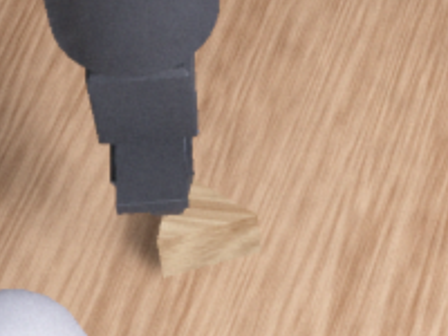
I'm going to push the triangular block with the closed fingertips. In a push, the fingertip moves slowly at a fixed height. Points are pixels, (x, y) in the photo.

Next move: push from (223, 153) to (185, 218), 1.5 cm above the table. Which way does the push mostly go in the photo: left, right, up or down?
down

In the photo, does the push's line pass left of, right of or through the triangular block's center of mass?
Left of it

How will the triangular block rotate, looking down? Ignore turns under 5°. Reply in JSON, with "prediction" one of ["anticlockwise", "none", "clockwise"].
{"prediction": "anticlockwise"}
